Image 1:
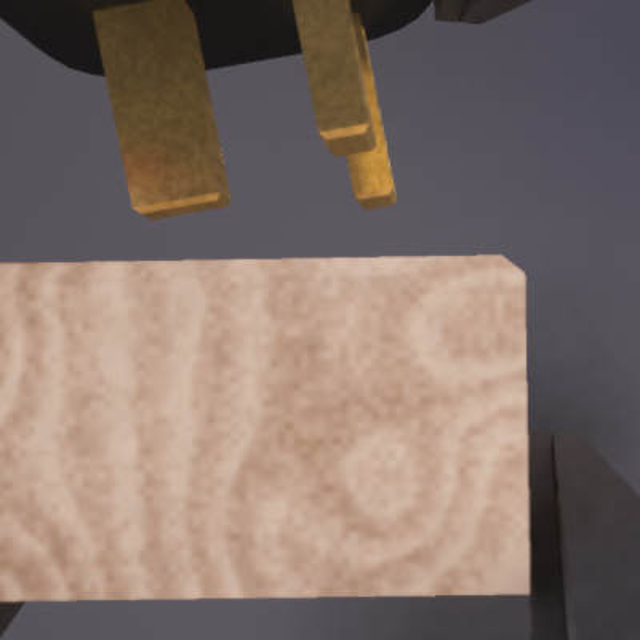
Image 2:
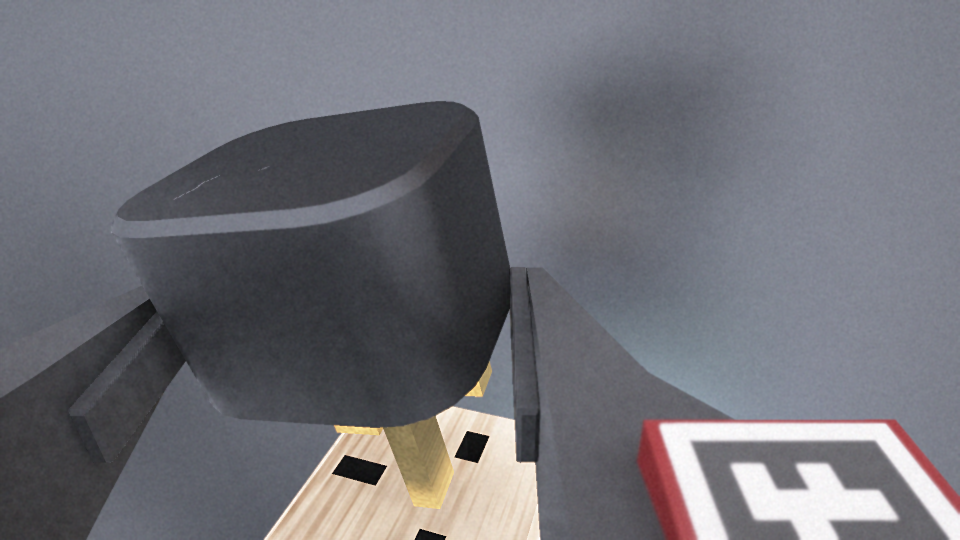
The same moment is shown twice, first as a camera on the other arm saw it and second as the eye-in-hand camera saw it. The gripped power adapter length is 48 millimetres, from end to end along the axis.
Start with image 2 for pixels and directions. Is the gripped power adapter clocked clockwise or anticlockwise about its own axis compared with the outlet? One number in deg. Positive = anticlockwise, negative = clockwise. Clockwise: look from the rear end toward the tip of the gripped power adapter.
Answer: 3

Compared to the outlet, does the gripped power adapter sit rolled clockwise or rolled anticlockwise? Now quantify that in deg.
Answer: 3° anticlockwise

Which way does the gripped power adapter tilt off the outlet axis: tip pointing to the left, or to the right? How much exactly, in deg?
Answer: 10° right

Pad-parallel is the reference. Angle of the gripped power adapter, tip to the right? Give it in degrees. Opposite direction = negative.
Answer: 11

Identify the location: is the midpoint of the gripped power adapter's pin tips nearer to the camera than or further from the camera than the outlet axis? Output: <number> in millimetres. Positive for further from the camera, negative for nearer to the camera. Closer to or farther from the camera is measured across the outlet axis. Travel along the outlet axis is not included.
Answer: 0.6

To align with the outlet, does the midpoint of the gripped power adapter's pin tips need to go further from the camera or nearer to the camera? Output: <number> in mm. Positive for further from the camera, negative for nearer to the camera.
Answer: -0.6
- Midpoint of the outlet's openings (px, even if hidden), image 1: (246, 308)
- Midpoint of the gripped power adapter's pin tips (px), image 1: (264, 195)
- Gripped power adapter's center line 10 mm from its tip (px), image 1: (243, 88)
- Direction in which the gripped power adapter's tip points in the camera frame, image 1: [0.19, 0.98, 0.04]
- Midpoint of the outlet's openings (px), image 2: (398, 480)
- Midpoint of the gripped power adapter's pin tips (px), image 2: (404, 429)
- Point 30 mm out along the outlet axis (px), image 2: (380, 337)
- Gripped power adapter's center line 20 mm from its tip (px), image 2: (368, 332)
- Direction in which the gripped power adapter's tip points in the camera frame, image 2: [0.20, 0.85, 0.49]
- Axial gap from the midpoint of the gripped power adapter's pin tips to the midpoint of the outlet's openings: 10.8 mm
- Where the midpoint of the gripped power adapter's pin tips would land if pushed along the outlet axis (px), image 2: (409, 475)
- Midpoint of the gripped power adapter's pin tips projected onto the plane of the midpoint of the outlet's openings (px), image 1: (265, 310)

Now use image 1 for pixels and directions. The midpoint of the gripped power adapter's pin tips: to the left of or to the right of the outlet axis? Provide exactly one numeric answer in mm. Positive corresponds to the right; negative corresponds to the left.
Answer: 1.7

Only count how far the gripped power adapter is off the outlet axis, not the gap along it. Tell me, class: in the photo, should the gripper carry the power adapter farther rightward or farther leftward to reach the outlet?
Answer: It should carry it farther leftward.

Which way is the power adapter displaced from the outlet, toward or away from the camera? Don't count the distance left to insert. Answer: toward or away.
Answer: away
